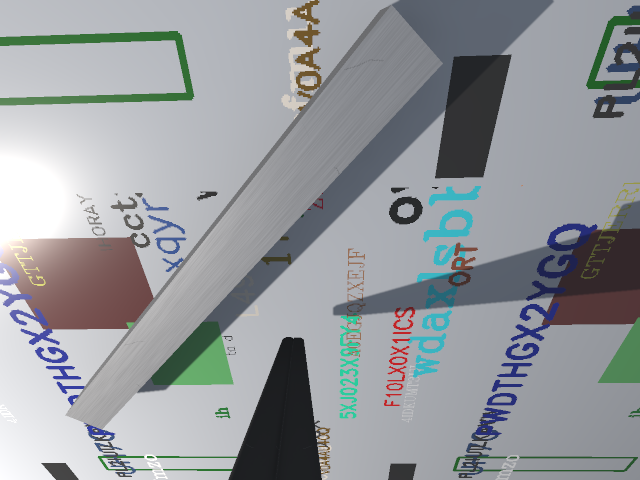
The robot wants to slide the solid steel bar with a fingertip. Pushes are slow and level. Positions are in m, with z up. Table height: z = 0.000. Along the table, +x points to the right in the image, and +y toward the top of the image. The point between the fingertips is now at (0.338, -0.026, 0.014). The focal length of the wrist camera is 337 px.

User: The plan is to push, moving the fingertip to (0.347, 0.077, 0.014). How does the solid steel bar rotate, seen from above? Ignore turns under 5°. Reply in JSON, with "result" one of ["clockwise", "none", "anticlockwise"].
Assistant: {"result": "anticlockwise"}

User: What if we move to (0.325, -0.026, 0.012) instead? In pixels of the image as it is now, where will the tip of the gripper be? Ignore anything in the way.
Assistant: (267, 337)

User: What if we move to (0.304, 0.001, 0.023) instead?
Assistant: (206, 311)

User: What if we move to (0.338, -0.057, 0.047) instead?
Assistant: (290, 450)
